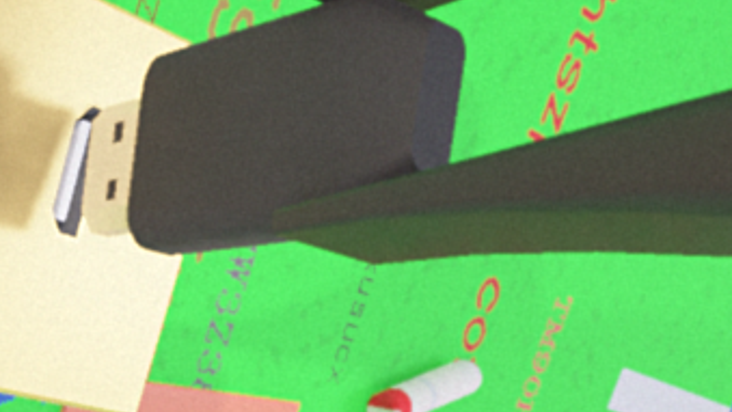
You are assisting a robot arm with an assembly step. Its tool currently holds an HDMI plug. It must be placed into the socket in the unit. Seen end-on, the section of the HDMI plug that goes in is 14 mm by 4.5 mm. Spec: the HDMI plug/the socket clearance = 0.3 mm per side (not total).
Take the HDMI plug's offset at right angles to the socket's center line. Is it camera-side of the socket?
Yes.
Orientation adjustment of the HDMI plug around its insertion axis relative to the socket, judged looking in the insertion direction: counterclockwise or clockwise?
clockwise
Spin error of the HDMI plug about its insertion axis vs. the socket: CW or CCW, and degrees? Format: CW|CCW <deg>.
CCW 2.6
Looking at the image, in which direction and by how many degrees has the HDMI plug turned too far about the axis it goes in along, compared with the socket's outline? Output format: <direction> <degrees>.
counterclockwise 2.6
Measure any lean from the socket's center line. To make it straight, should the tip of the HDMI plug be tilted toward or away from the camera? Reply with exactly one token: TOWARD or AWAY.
AWAY
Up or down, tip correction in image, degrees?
Up 9.2°
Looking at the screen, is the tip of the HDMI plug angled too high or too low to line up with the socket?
Too low
